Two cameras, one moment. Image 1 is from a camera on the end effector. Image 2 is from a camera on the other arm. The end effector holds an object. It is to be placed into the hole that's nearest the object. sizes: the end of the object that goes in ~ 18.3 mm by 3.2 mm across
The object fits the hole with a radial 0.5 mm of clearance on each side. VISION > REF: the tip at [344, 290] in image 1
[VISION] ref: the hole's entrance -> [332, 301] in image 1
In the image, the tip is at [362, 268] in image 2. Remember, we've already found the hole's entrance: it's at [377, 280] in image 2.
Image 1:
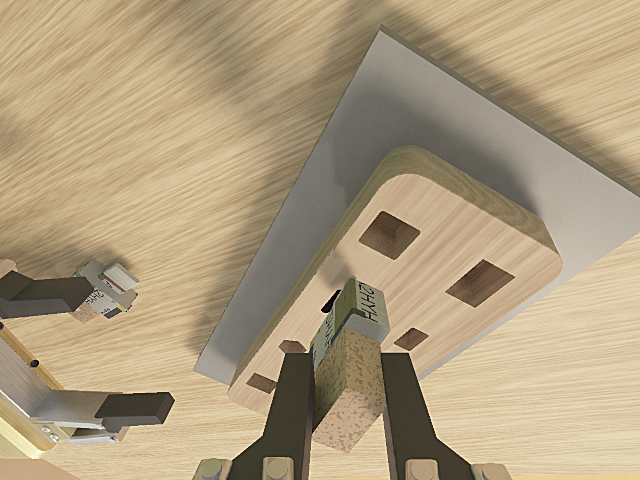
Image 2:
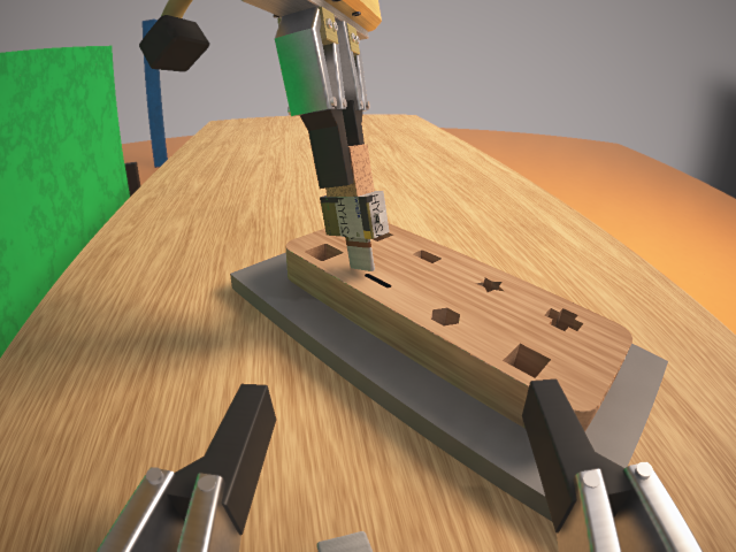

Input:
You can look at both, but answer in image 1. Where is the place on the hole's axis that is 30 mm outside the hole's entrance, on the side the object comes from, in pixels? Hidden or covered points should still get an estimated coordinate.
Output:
[322, 355]

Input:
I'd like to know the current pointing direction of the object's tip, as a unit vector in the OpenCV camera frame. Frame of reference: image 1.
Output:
[0.05, -0.45, 0.89]

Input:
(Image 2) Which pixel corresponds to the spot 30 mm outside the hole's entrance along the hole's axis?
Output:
[379, 230]

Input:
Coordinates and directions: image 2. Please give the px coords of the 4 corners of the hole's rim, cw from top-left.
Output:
[362, 275], [368, 272], [392, 285], [387, 288]

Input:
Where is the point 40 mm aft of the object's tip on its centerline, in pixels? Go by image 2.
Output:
[351, 199]

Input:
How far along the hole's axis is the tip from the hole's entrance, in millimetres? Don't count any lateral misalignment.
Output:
2 mm

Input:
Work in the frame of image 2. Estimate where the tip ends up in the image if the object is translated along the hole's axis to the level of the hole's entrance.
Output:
[362, 272]

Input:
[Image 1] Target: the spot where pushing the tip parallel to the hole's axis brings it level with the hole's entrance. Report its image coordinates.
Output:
[345, 287]

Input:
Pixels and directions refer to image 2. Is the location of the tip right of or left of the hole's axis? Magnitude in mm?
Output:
Left, 9 mm

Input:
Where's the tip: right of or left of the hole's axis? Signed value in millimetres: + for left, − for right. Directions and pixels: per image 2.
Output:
9

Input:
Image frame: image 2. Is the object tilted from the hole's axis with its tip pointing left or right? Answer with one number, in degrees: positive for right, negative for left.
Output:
10

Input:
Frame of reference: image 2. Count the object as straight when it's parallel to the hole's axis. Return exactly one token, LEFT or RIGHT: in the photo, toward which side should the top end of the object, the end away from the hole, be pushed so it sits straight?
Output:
RIGHT

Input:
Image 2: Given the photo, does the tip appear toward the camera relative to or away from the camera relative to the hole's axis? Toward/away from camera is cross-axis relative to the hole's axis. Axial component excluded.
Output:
Away

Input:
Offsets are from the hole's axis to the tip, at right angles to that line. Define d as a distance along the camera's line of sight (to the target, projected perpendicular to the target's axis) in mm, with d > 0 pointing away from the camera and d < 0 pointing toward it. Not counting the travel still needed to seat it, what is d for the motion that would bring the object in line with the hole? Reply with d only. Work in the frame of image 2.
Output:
-8

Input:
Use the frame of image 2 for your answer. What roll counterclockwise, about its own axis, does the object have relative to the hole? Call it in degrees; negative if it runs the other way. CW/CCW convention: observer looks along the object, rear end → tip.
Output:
3

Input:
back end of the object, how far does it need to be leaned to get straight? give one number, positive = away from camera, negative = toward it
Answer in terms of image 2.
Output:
-10°

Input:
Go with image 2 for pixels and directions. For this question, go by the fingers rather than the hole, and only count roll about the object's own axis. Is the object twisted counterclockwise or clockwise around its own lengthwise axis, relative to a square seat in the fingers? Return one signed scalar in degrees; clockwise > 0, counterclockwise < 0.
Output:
29

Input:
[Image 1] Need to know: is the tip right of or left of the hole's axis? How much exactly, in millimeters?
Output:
Right, 4 mm

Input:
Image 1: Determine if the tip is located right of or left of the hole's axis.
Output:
Right
